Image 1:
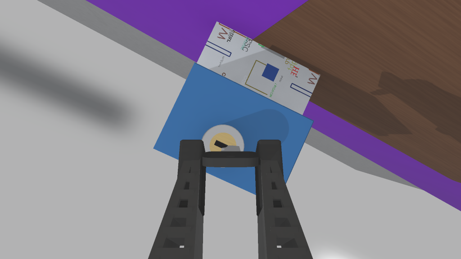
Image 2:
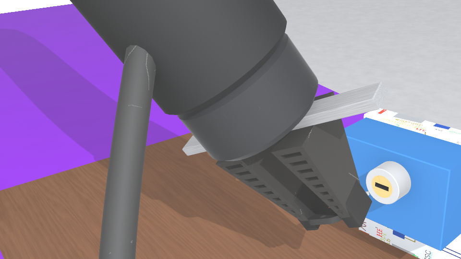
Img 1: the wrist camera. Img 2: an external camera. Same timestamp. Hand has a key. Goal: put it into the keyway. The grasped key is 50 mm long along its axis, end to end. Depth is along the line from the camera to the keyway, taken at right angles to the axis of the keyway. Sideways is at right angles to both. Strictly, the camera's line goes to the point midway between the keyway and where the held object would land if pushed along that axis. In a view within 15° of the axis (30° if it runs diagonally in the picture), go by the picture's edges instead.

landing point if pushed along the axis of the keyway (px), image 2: (377, 186)
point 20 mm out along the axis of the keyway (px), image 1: (226, 147)
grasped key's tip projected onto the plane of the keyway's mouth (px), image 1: (228, 146)
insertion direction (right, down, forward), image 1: [-0.12, 0.02, 0.99]
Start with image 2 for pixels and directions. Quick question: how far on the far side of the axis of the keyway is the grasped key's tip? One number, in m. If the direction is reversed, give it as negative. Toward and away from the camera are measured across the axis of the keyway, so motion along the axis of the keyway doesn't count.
0.0024
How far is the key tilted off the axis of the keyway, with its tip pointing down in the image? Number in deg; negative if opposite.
1
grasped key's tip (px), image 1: (230, 147)
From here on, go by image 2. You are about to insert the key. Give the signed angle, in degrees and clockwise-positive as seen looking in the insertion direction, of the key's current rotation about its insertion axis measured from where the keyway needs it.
-25°
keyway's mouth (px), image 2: (381, 186)
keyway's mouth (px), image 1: (223, 146)
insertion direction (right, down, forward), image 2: [0.74, -0.31, 0.60]
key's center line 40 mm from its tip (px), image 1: (230, 158)
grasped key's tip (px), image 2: (367, 193)
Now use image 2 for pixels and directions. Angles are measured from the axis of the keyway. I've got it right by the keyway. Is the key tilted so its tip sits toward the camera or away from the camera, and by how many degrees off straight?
Tip away from the camera, 7°
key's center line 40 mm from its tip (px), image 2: (330, 215)
